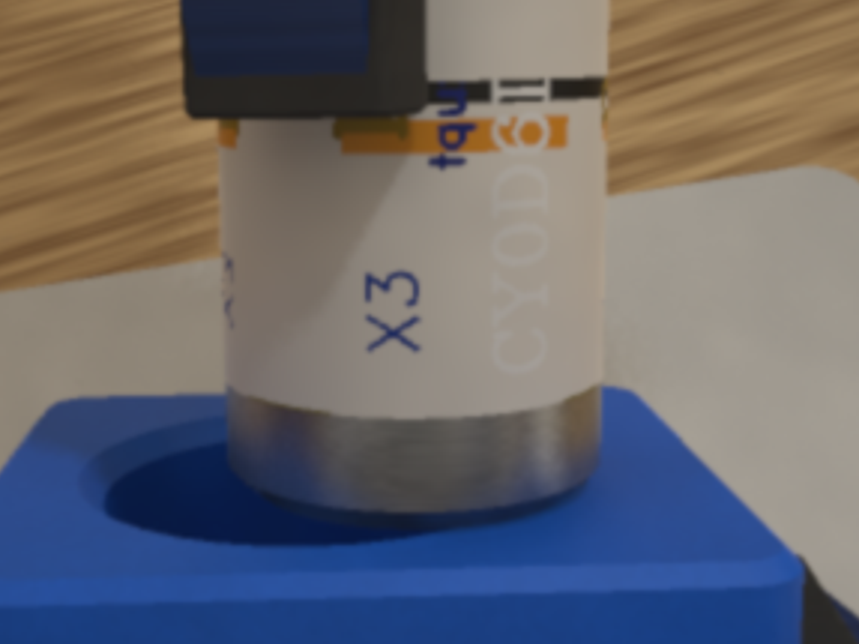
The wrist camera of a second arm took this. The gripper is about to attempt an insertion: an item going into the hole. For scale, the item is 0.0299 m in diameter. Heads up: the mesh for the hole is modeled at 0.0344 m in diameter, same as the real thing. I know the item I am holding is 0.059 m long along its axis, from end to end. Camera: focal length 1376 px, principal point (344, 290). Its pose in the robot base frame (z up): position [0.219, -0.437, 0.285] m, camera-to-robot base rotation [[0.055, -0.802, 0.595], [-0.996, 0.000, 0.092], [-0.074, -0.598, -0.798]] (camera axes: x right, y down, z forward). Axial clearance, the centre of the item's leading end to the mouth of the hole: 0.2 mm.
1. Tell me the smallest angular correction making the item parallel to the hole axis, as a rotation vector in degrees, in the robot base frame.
[0, 0, 0]
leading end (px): (413, 475)
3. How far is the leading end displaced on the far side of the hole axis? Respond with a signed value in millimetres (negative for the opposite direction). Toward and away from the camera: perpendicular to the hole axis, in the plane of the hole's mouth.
-3.4
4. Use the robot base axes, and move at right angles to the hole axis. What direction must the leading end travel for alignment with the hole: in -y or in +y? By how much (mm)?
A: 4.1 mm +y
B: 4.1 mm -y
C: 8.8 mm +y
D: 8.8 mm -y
C
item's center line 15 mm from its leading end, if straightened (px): (412, 293)
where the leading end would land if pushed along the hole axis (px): (413, 477)
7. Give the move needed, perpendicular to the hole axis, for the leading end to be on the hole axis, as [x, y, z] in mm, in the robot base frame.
[1.9, 8.8, -1.8]
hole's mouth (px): (309, 466)
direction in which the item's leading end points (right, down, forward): [0.02, 0.99, 0.17]
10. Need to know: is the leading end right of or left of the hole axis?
right
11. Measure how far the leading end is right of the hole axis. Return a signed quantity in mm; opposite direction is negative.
8.5
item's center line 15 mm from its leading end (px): (412, 293)
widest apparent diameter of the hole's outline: 414 px
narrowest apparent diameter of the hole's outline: 122 px
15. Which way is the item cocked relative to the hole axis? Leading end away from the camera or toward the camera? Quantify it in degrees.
0°
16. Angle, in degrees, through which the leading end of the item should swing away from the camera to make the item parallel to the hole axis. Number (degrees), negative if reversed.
0
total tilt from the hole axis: 0°
